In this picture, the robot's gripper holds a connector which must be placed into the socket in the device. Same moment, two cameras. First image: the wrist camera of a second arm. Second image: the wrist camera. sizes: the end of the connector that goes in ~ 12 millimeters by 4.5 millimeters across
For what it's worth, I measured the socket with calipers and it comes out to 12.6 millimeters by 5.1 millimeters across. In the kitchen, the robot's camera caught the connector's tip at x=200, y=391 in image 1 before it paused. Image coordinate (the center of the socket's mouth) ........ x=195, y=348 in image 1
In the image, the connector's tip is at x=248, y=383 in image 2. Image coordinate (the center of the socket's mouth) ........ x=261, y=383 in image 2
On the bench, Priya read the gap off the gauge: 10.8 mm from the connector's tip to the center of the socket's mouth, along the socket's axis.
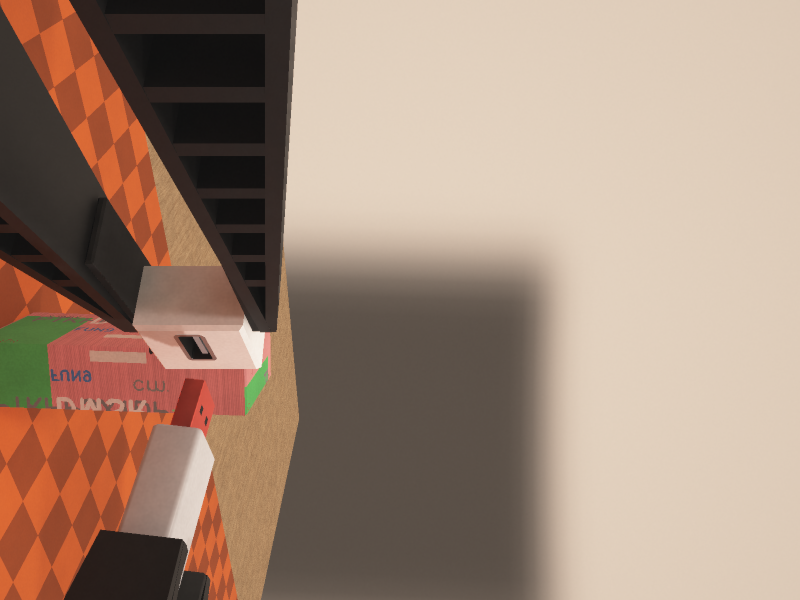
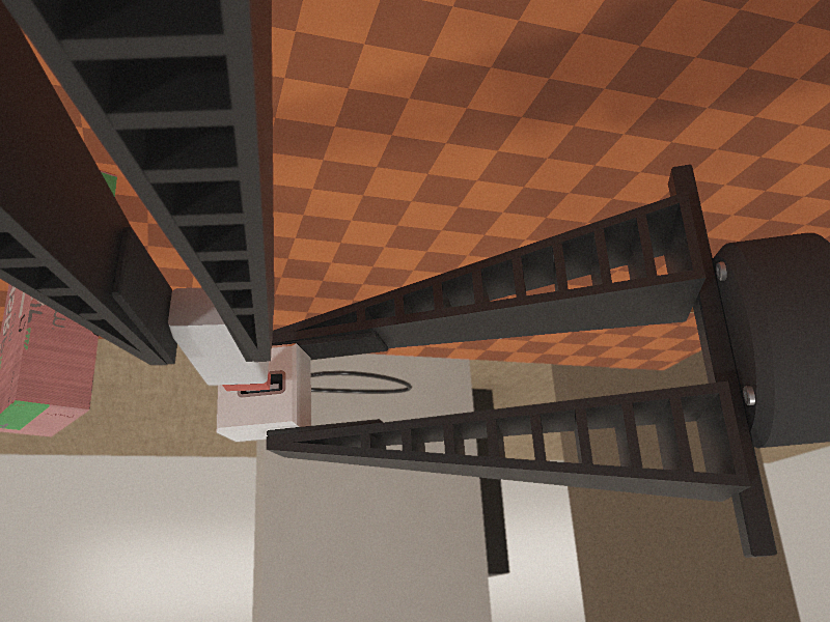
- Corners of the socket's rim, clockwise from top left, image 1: x=177, y=336, x=200, y=336, x=213, y=358, x=191, y=358
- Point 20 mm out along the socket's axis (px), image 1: x=183, y=432
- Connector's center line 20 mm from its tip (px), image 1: x=174, y=476
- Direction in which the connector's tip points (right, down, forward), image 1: [0.11, -0.80, 0.59]
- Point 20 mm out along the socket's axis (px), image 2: x=235, y=365
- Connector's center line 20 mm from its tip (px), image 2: x=231, y=354
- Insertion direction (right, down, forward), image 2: [0.15, 0.34, 0.93]
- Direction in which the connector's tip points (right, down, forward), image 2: [0.02, 0.45, 0.89]
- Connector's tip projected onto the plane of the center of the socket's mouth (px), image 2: x=262, y=392
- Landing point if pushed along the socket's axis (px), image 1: x=206, y=347

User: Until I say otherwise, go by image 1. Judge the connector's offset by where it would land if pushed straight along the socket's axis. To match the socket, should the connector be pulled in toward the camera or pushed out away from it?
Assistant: Pushed out

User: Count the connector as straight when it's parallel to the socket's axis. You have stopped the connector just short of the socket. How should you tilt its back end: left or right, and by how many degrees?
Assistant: Right, 8°

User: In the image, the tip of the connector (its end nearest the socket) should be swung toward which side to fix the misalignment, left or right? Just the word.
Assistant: left

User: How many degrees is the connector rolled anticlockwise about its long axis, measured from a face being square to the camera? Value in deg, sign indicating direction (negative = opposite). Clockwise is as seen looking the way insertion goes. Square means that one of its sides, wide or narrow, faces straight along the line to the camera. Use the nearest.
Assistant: 19

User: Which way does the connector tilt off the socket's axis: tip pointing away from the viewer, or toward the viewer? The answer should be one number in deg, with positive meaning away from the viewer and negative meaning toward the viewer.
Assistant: 6

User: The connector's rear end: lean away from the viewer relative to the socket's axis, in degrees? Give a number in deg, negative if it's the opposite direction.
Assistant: -6

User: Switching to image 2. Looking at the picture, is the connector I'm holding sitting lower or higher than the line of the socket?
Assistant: lower

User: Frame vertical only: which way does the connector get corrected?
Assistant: Toward the top
